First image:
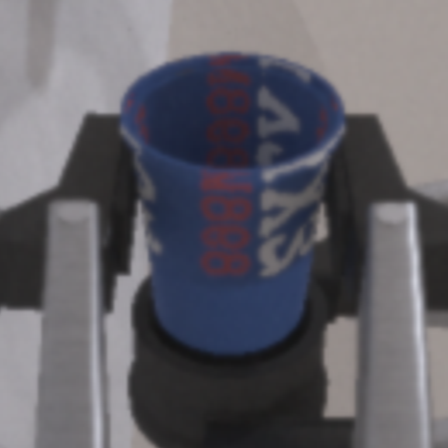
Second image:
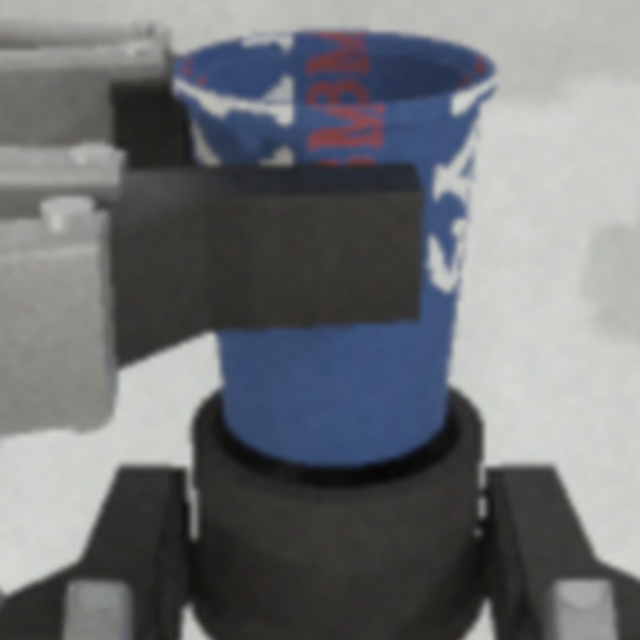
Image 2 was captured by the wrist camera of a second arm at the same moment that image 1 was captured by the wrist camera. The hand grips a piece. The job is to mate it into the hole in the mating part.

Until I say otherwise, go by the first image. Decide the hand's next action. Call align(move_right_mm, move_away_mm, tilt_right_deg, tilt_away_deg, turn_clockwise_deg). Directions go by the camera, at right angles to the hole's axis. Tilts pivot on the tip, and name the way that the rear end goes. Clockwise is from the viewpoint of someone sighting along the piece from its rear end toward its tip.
align(0.1, 0.4, 0, 0, 0)
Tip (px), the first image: (229, 301)
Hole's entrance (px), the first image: (229, 308)
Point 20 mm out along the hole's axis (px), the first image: (231, 224)
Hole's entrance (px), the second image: (337, 423)
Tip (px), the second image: (334, 408)
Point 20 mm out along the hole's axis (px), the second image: (338, 271)
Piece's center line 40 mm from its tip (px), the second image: (334, 84)
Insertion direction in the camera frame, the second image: [0.00, 0.96, 0.29]
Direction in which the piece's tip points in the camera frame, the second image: [0.00, 0.96, 0.29]
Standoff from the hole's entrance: 2.1 mm
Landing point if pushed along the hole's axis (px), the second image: (334, 423)
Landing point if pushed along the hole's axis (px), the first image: (229, 309)
